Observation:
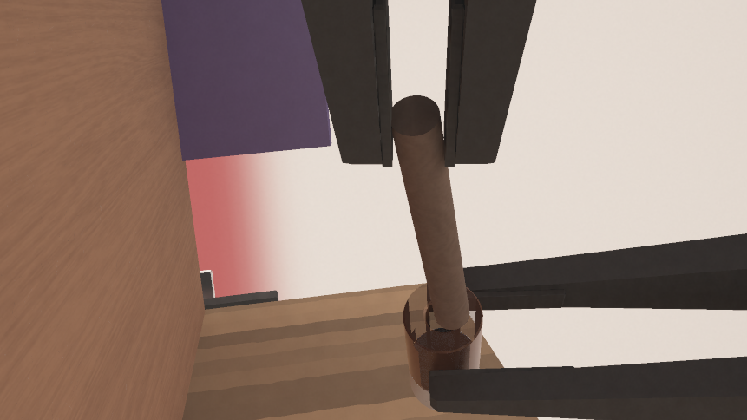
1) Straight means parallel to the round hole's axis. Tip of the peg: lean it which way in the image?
Left

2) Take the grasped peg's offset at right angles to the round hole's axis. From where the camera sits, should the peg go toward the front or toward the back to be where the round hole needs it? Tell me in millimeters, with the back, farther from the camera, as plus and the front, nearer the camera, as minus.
+6.1 mm

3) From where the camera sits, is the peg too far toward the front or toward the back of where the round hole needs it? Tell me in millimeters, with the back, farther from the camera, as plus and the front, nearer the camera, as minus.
-6.1 mm

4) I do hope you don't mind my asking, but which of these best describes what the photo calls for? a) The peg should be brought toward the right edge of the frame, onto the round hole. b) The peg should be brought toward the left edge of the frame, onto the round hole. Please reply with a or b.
b
